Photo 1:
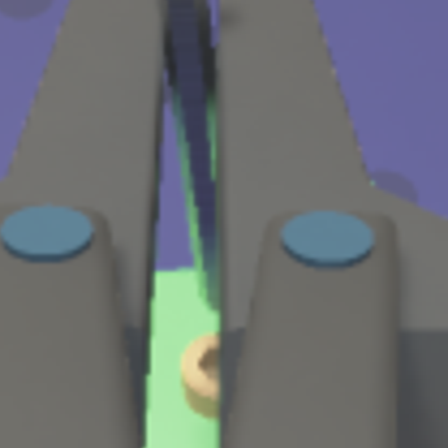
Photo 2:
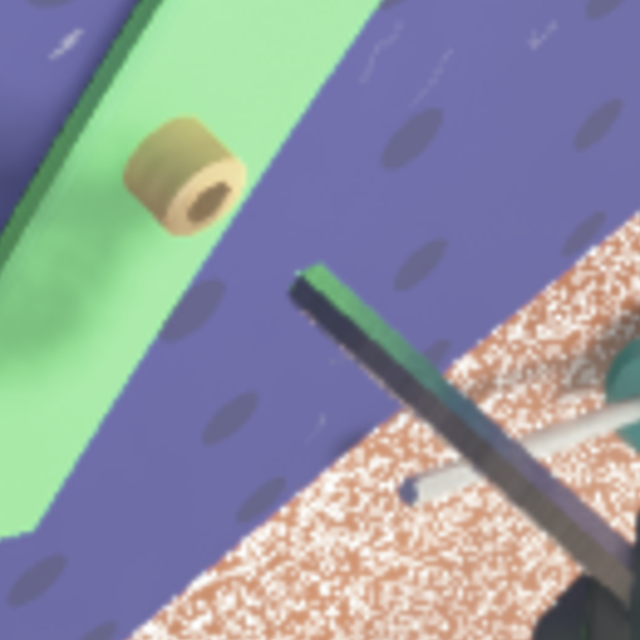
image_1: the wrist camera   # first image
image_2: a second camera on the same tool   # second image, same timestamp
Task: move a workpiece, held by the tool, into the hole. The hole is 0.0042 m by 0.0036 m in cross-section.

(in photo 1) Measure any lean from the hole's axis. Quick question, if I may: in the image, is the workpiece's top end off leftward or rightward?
It is off 4° leftward.
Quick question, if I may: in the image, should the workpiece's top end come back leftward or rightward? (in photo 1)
It should come back 4° rightward.
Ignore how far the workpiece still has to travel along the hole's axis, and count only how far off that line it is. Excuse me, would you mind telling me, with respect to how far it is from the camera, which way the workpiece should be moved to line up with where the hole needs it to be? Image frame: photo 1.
Nearer the camera
